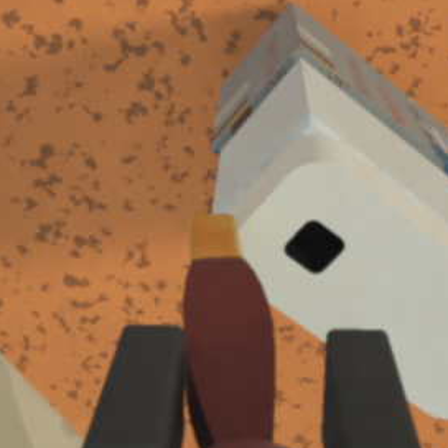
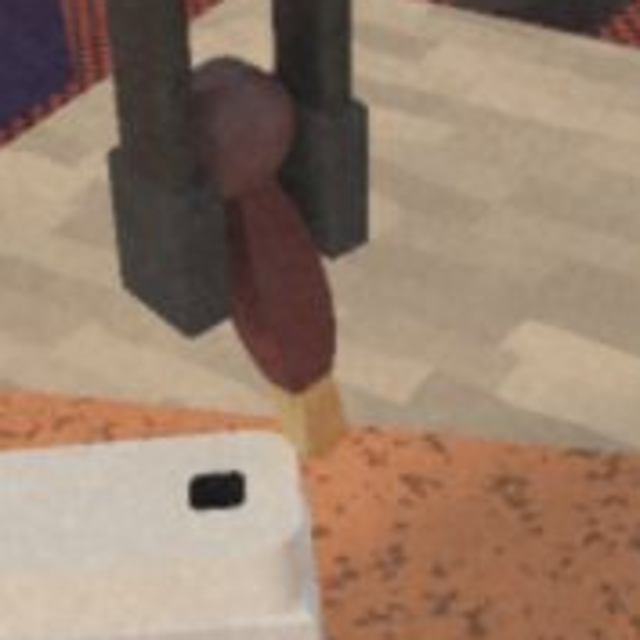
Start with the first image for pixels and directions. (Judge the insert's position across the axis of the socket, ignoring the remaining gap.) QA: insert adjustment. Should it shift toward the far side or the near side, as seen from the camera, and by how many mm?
Far side, 3.1 mm
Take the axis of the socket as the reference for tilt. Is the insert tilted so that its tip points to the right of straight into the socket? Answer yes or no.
no
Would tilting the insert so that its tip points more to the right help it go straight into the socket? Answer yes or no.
yes
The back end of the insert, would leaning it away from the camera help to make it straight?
No
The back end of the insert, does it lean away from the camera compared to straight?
Yes
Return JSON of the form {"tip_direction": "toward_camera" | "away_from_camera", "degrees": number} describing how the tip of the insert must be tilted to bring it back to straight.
{"tip_direction": "away_from_camera", "degrees": 2}
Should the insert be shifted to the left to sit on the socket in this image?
No
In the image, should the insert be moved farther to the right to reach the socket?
Yes
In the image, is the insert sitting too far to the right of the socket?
No
